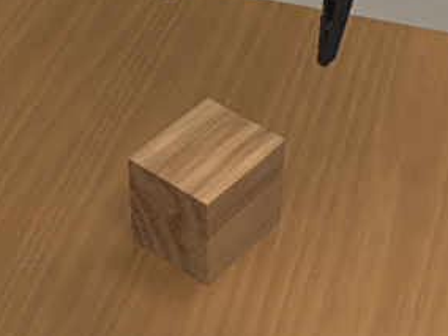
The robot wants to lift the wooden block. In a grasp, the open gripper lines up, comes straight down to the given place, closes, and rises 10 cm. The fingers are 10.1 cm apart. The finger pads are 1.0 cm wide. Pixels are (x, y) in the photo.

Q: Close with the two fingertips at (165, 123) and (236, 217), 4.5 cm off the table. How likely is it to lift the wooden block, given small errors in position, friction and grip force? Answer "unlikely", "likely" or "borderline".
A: borderline
